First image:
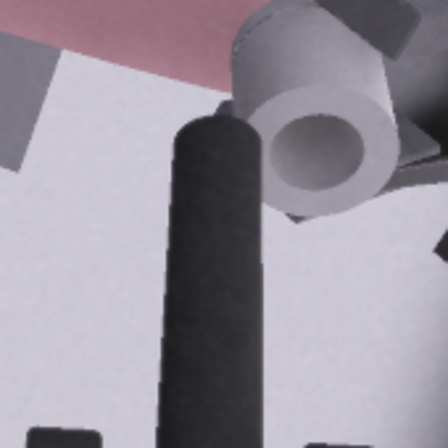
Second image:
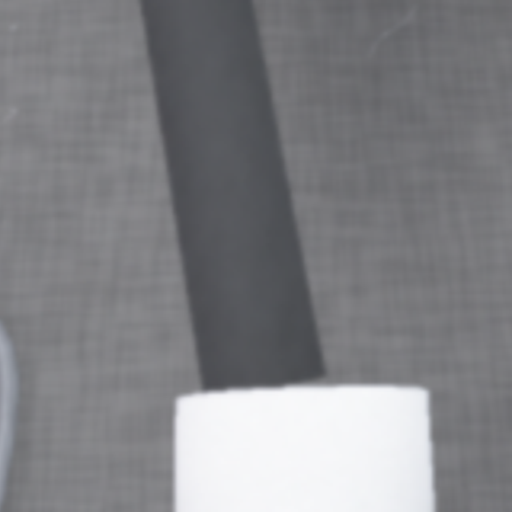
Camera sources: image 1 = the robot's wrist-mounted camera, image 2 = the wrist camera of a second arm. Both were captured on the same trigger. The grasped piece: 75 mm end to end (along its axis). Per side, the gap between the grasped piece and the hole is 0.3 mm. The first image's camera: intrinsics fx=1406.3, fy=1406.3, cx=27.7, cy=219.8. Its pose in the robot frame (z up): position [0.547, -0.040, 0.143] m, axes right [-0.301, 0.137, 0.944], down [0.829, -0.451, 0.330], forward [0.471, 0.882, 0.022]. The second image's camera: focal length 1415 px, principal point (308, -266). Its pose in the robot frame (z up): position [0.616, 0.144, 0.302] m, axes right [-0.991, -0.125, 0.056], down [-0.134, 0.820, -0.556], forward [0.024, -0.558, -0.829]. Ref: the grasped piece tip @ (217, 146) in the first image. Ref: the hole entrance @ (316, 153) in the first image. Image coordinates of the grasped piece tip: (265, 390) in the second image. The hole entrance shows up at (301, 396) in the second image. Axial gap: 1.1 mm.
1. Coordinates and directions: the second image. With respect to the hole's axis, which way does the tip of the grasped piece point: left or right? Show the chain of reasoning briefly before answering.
Tip at (265, 390)
30 mm back along its center line: (206, 59)
If it were straight, that would be at (260, 55)
The difference has a component of 53.7 px left
At about 10.21 px/mm, that's 53.7 / 10.21 = 5.3 mm
Its back end leans asin(5.3 / 30) = 10° that way, so its tip points right
=> Right
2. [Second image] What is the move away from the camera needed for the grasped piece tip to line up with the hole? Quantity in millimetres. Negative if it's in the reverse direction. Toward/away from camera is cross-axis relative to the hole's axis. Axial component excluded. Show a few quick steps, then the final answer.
The second image: tip at (265, 390), hole at (301, 396)
The first image: tip at (217, 146), hole at (316, 153)
Let g be the gap along the axis, d the offset away from the second image's camera, and s the offset to the right in the second image
s ≈ -3.0 mm
In the second image it looks 0.6 mm out along the axis: 1.0 g - 0.05 d = 0.6
In the first image it looks -11.9 mm across the axis (right is positive): -0.85 d + 0.53 s = -11.9
Solving: g = 1.2 mm, d = 12.1 mm
=> -12.1
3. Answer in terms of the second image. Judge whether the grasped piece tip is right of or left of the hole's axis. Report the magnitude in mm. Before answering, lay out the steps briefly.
Tip at (265, 390), hole at (301, 396)
Gap along the axis ≈ 1.1 mm
Pushed straight in, it lands at (266, 404)
Its miss has a component of 35.8 px left
Scale that way ≈ 11.84 px/mm
Offset = 35.8 / 11.84 = 3.0 mm
=> Left, 3.0 mm
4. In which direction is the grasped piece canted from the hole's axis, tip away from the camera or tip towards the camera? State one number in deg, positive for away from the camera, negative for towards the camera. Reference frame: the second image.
2
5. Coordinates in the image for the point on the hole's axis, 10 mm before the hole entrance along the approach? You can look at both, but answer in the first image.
(323, 201)
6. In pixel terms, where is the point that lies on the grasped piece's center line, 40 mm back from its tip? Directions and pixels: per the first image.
(209, 413)
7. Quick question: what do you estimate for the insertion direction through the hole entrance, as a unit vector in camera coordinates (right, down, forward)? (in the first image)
[0.09, -0.61, 0.79]
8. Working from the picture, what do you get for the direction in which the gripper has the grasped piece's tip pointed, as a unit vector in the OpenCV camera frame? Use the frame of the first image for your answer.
[0.11, -0.74, 0.67]
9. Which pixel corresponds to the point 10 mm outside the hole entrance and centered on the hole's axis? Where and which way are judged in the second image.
(298, 264)
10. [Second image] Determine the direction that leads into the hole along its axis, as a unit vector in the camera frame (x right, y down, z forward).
[0.03, 0.88, -0.47]
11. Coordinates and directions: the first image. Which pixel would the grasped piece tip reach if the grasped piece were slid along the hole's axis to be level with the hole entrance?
(217, 141)
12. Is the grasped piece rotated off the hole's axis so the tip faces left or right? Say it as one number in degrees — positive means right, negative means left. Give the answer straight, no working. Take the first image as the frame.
3
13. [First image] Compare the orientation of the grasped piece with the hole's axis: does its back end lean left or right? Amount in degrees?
Left, 3°
